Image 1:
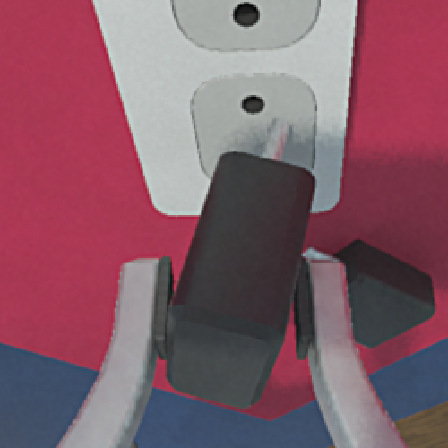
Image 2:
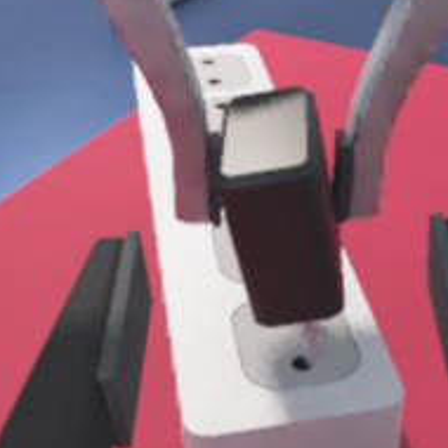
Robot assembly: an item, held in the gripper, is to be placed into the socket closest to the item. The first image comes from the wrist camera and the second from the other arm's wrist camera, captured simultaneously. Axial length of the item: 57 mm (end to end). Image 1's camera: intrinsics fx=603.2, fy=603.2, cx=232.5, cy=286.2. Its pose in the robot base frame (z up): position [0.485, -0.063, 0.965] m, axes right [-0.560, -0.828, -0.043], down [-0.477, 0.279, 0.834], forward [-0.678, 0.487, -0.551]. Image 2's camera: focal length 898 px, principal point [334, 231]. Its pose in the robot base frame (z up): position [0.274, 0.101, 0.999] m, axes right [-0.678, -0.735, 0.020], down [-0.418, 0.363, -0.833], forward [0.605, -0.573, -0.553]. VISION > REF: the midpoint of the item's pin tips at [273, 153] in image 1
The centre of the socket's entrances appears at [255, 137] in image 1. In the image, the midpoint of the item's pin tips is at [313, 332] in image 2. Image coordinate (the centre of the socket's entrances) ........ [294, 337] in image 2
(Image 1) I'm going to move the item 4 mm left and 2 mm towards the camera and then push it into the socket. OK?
No. Swing the item's rear end 10° right, pivoting on its leading end. Roll it 11° counterclockwise, as seen from its rear end. Then make that move, and slide it straight in.
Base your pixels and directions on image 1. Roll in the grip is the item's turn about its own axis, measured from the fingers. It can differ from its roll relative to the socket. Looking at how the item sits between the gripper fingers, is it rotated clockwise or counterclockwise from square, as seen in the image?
Clockwise
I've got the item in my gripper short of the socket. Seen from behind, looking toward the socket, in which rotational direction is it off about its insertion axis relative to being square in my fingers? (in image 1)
Clockwise
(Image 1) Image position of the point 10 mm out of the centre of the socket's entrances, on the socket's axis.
[254, 167]
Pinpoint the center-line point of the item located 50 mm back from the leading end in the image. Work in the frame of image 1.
[224, 337]
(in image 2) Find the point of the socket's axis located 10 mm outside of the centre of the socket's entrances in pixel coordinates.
[294, 305]
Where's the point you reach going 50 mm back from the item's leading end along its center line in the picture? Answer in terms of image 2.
[272, 156]
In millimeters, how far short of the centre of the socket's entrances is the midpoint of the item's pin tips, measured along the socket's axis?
3 mm
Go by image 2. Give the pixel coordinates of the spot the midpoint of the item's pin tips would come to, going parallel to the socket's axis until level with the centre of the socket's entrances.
[313, 341]
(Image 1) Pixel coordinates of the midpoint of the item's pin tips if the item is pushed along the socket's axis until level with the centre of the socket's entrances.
[273, 144]
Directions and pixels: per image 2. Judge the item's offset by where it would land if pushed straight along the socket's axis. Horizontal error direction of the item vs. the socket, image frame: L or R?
R
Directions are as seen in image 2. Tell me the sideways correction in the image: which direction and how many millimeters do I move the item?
Left, 5 mm
